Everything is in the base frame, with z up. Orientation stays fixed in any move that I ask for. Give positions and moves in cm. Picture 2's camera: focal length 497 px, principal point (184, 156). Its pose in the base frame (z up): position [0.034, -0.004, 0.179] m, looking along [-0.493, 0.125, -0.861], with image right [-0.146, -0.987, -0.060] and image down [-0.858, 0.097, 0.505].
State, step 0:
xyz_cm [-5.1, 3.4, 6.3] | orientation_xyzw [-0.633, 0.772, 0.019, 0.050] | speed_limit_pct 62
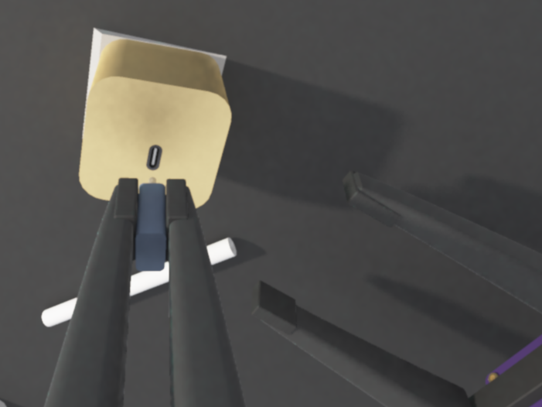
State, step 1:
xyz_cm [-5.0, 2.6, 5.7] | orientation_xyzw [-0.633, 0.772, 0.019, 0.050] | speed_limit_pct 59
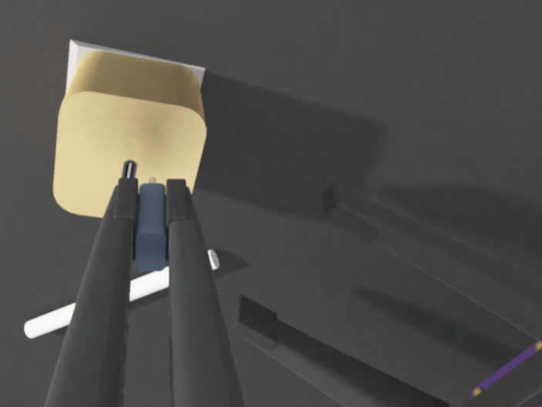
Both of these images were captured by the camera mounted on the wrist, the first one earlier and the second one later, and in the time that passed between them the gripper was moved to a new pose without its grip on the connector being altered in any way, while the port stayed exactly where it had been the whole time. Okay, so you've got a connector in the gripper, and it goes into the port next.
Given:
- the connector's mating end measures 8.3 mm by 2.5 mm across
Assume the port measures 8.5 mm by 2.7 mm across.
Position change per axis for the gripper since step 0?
[0.1, -0.8, -0.6]
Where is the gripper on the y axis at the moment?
2.6 cm
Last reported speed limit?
59%
